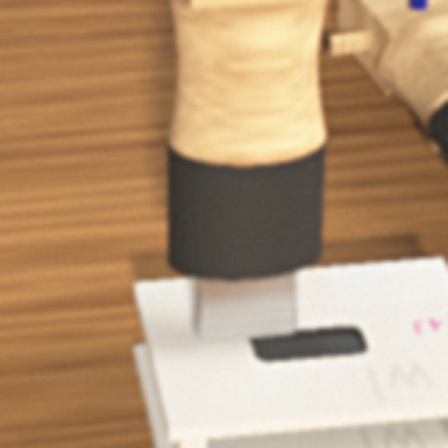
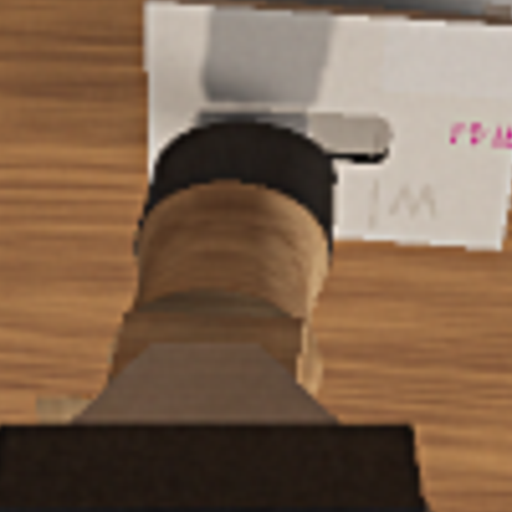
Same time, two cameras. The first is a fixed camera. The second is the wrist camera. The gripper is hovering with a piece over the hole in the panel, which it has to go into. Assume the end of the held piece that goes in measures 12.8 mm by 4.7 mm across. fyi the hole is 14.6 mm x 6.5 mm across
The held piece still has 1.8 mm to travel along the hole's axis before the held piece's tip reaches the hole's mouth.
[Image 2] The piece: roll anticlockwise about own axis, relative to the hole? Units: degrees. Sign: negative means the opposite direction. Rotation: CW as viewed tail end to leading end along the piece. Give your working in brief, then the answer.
Across its leading end, its midline runs from (196, 127) to (307, 130)
Matched to the hole, that would run from (196, 125) to (307, 132)
So it's rolled about 3° anticlockwise
Answer: 3

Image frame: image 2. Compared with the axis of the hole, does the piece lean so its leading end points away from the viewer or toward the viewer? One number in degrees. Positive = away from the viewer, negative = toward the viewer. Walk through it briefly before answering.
If it were straight, the piece would be seen about 35° from end-on
It's seen about 27° from end-on
Its tail end leans 35 - 27 = 8° toward the viewer, so its leading end points away from the viewer
Answer: 8

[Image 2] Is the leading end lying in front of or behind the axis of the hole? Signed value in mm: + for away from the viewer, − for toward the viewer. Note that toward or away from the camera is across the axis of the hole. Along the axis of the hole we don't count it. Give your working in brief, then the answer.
Image 2: leading end at (251, 129), hole at (324, 136)
Image 1: leading end at (244, 329), hole at (309, 343)
Let g be the gap along the axis, d the offset away from image 2's camera, and s the offset to the right in image 2
s ≈ -8.0 mm
In image 2 it looks -0.3 mm out along the axis: 0.58 g + 0.82 d + 0.03 s = -0.3
In image 1 it looks 1.2 mm out along the axis: 0.79 g - 0.59 d + 0.12 s = 1.2
Solving: g = 1.8 mm, d = -1.3 mm
Answer: -1.3

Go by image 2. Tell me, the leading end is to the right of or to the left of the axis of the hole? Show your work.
Leading end at (251, 129), hole at (324, 136)
Gap along the axis ≈ 1.8 mm
Pushed straight in, it lands at (253, 119)
Its miss has a component of 72.5 px to the left
Scale that way ≈ 9.07 px/mm
Offset = 72.5 / 9.07 = 8.0 mm
Answer: Left

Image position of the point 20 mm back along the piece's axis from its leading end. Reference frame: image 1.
(246, 184)

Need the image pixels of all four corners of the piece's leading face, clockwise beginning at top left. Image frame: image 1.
(192, 325), (287, 315), (296, 332), (200, 343)

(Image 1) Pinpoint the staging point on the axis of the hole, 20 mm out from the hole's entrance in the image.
(317, 210)

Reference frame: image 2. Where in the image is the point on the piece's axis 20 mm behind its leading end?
(237, 221)

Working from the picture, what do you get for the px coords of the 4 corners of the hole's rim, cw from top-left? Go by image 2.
(259, 107), (392, 117), (387, 165), (257, 155)

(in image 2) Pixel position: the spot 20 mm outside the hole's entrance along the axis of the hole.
(314, 250)

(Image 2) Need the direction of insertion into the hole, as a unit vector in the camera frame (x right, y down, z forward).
[0.10, -0.65, 0.75]

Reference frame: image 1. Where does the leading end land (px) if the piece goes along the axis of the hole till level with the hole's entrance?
(243, 341)
